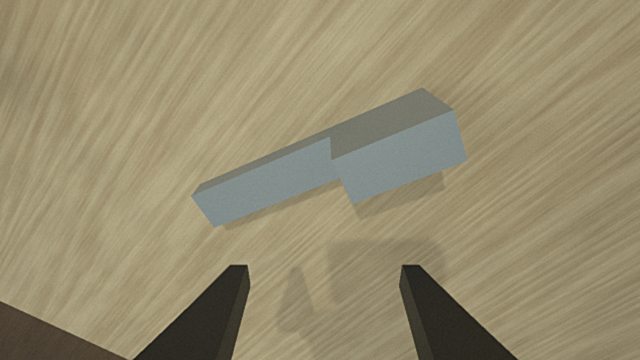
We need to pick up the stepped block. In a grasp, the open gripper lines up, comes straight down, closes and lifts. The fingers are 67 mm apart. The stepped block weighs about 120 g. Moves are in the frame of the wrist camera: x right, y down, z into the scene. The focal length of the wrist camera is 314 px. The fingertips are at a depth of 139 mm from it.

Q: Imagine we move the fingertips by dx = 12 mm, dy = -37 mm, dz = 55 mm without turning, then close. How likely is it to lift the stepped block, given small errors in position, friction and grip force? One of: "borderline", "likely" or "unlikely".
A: unlikely

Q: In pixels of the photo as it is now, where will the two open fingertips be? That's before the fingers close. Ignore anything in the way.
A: (288, 188) and (396, 188)
